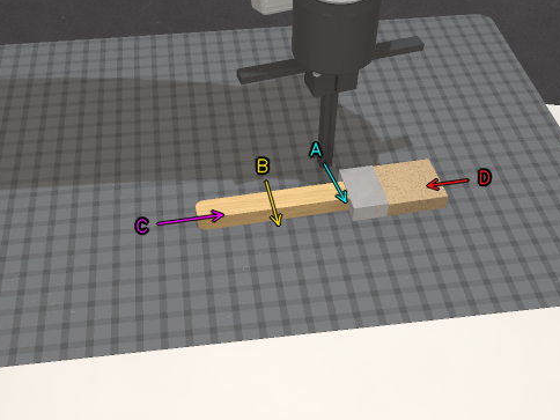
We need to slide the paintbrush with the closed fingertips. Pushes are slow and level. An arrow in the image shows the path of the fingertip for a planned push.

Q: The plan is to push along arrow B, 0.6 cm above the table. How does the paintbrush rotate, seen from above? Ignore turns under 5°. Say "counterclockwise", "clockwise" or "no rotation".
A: counterclockwise
